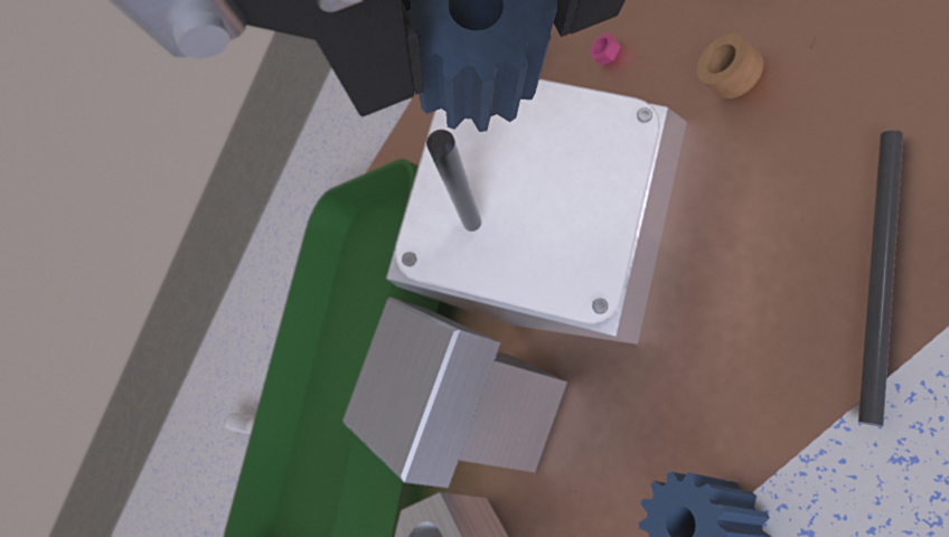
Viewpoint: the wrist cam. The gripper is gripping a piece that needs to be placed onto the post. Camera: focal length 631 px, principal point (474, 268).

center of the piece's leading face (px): (473, 68)
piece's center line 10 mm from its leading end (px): (474, 38)
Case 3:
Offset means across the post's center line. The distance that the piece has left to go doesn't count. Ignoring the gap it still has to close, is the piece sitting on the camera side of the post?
No
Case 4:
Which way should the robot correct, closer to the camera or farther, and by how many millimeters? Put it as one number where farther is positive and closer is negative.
-1.6 mm
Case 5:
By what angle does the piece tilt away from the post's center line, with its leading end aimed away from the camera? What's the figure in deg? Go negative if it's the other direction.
+5
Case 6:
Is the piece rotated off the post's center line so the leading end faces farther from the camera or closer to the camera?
farther
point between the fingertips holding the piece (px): (470, 19)
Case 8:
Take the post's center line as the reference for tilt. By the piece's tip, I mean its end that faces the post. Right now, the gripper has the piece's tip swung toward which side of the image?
Left
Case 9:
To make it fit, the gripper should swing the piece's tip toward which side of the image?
Right
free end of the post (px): (439, 140)
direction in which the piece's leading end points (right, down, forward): [-0.02, 0.14, 0.99]
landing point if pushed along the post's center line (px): (483, 118)
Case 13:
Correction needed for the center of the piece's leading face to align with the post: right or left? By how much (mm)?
9.6 mm left
